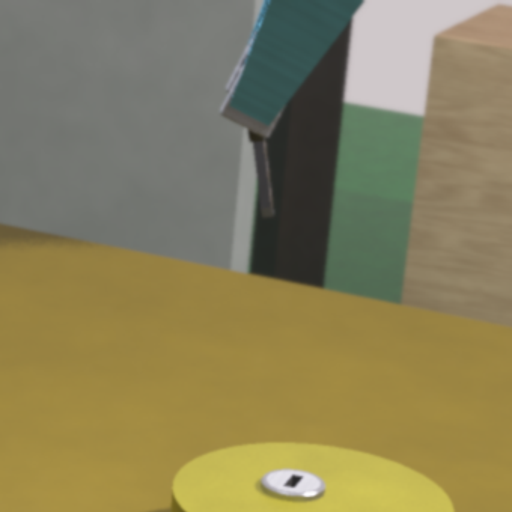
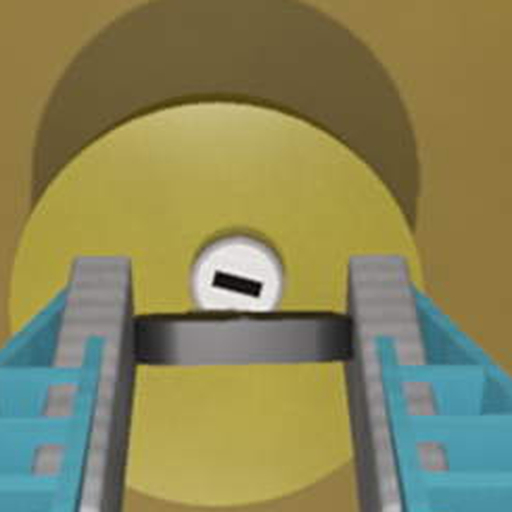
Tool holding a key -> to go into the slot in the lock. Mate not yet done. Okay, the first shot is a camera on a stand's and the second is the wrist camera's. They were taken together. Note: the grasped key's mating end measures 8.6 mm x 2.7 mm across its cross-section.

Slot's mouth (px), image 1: (293, 481)
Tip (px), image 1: (268, 215)
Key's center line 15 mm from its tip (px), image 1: (261, 158)
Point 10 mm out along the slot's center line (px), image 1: (297, 447)
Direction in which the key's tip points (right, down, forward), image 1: [0.11, 0.95, 0.28]
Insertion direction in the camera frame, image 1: [-0.11, 0.94, 0.33]
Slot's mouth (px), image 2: (237, 284)
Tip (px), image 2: (223, 319)
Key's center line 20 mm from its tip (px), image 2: (233, 329)
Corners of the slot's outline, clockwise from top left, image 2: (215, 269), (264, 282), (259, 299), (210, 286)
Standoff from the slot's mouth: 74.1 mm
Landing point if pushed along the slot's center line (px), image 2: (220, 208)
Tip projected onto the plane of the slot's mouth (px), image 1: (242, 480)
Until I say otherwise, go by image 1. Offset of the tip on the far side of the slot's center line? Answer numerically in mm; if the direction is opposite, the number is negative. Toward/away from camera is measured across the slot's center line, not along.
-3.0
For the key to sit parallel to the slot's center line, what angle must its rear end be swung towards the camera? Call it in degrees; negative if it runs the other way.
+3
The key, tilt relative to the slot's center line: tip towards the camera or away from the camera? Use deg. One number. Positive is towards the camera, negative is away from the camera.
+3
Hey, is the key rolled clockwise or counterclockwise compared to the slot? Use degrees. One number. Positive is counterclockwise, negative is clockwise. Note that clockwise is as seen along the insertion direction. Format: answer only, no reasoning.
+16
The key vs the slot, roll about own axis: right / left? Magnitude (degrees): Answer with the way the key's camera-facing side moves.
16° right
